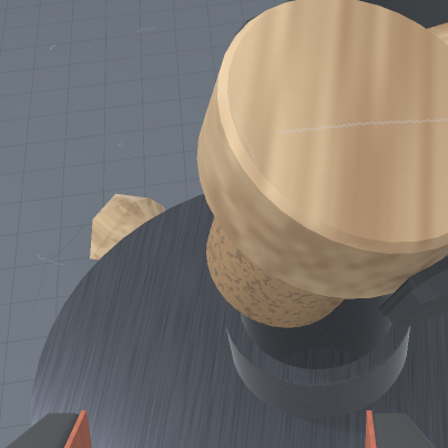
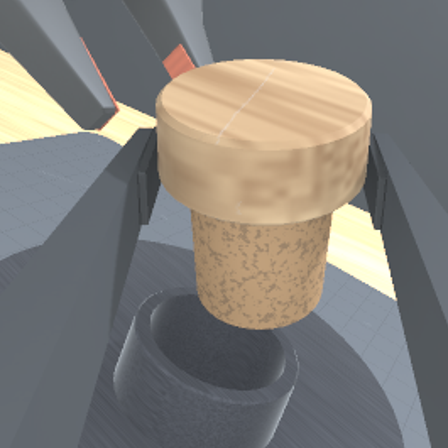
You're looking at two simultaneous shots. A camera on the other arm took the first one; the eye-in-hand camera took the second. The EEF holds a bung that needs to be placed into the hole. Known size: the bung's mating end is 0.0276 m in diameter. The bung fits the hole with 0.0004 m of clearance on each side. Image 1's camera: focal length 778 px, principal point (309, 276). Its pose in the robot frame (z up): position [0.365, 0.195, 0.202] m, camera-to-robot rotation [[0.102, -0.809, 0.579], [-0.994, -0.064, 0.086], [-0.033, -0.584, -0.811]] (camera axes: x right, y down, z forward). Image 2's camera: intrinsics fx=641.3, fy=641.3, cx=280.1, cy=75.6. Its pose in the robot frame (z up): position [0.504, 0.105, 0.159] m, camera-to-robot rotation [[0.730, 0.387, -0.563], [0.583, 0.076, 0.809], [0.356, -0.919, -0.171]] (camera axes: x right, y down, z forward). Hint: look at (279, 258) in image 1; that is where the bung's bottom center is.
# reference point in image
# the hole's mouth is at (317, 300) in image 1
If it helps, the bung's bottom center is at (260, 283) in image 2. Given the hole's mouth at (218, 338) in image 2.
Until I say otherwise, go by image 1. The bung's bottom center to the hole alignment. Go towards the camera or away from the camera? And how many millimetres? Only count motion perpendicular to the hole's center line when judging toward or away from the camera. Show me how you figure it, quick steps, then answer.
Image 1: bottom at (279, 258), hole at (317, 300)
Image 2: bottom at (260, 283), hole at (218, 338)
Let g be the gap along the axis, d the offset away from image 1's camera, and s the offset to the right in image 1
s ≈ -6.1 mm
In image 1 it looks 7.5 mm out along the axis: 0.56 g + 0.83 d + 0.03 s = 7.5
In image 2 it looks 12.5 mm out along the axis: 0.84 g - 0.2 d - 0.5 s = 12.5
Solving: g = 11.6 mm, d = 1.4 mm
Answer: 1.4 mm towards
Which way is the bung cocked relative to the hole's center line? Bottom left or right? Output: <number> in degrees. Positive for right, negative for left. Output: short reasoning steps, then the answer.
Bottom at (279, 258)
30 mm back along its center line: (338, 163)
If it were straight, that would be at (266, 129)
The difference has a component of 69.6 px right
At about 7.18 px/mm, that's 69.6 / 7.18 = 9.7 mm
Its top leans asin(9.7 / 30) = 19° that way, so its bottom points left
Answer: -19
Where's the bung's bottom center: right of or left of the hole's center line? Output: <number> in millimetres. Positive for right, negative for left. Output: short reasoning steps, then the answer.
Bottom at (279, 258), hole at (317, 300)
Gap along the axis ≈ 11.6 mm
Pushed straight in, it lands at (283, 296)
Its miss has a component of 33.3 px left
Scale that way ≈ 5.47 px/mm
Offset = 33.3 / 5.47 = 6.1 mm
Answer: -6.1
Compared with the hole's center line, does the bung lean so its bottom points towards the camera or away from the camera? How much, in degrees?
11° away
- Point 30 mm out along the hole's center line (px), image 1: (312, 189)
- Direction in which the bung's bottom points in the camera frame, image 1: [-0.30, 0.42, 0.86]
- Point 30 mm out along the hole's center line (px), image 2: (272, 205)
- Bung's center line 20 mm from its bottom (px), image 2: (262, 199)
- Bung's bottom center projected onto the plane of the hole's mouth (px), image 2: (240, 331)
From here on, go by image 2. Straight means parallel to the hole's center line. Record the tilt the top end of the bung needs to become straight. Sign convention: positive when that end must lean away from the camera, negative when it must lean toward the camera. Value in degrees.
14°
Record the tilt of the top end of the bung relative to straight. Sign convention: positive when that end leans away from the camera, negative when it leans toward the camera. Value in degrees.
-14°
